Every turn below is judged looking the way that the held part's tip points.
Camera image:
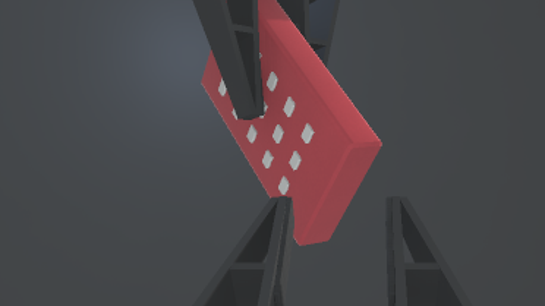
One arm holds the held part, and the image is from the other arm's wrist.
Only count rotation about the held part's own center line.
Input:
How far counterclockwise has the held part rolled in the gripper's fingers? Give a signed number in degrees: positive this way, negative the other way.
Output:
-5
